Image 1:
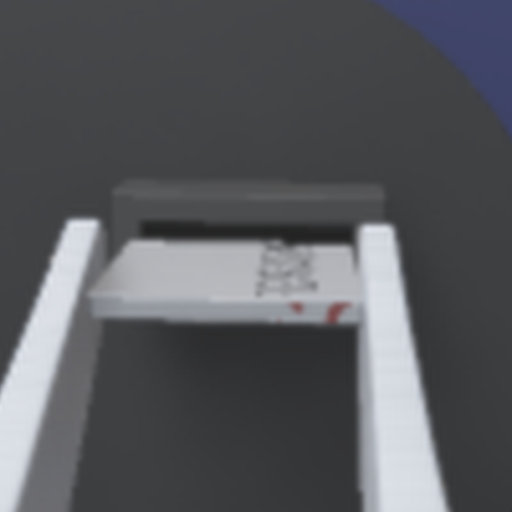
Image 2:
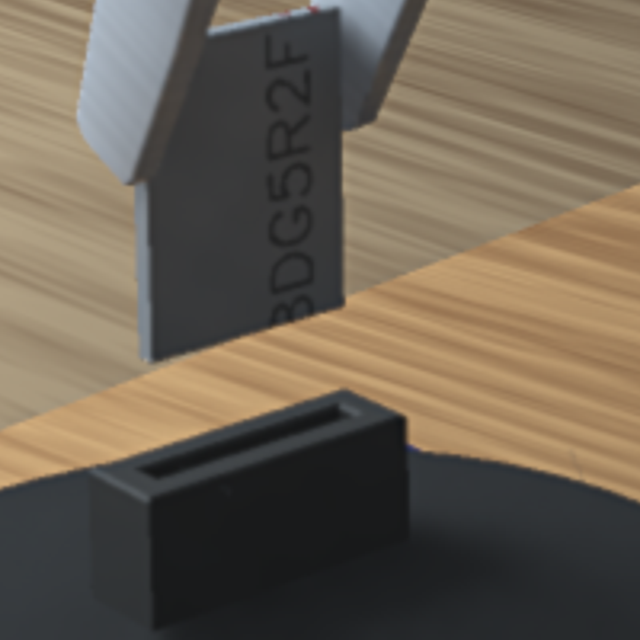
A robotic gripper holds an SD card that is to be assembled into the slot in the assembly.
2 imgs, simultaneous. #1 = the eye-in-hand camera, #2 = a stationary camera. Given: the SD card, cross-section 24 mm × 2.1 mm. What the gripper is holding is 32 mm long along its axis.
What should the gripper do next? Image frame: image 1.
It's lined up and straight, so push it straight in.
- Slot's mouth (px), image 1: [247, 239]
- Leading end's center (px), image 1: [239, 252]
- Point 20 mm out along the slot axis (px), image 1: [240, 267]
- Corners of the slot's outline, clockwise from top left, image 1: [142, 223], [354, 227], [353, 253], [141, 249]
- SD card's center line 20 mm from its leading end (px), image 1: [231, 285]
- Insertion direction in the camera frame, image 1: [0.06, 0.01, 1.00]
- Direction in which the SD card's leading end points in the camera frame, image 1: [0.06, 0.01, 1.00]
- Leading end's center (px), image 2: [244, 333]
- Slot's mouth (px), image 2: [251, 440]
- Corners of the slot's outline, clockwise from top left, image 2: [140, 468], [339, 404], [357, 413], [158, 477]
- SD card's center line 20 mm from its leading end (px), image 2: [240, 142]
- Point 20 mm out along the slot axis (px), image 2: [247, 251]
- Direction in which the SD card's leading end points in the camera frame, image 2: [0.00, 0.98, 0.19]
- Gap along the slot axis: 11.5 mm
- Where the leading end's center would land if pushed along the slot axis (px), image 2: [246, 440]
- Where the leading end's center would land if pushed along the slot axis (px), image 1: [244, 237]
